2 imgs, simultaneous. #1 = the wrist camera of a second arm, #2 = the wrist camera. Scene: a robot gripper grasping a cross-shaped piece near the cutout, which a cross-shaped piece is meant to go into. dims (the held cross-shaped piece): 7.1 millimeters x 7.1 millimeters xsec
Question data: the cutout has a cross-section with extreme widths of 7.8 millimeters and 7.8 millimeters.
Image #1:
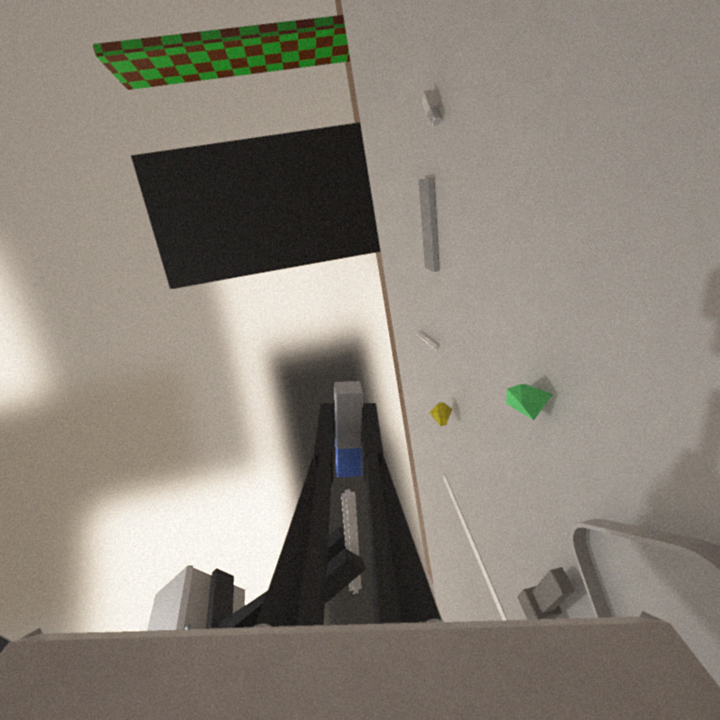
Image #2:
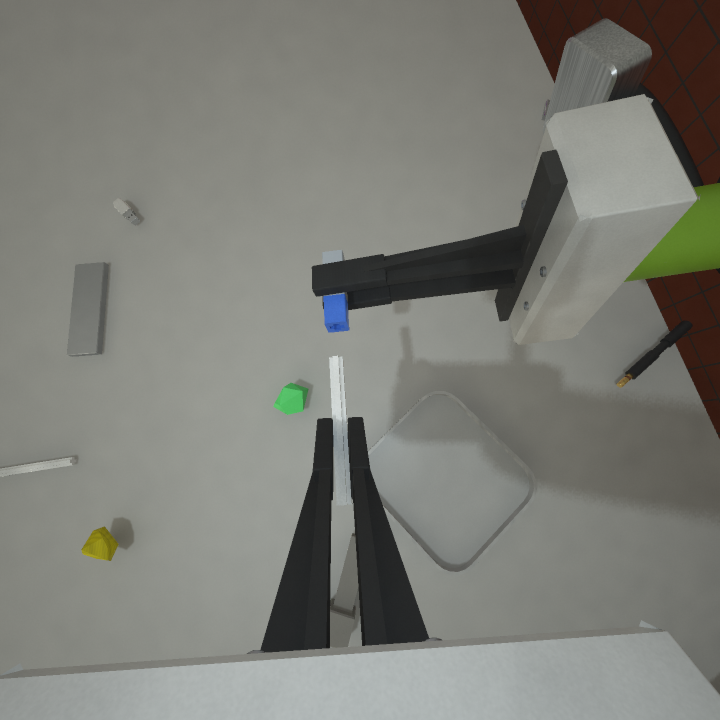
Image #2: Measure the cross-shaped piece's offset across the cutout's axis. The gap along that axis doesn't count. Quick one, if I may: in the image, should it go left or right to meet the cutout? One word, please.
right
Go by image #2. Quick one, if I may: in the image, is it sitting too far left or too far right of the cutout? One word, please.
left
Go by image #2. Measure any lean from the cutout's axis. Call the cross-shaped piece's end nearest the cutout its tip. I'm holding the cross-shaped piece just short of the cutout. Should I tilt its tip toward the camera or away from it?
Away from the camera.
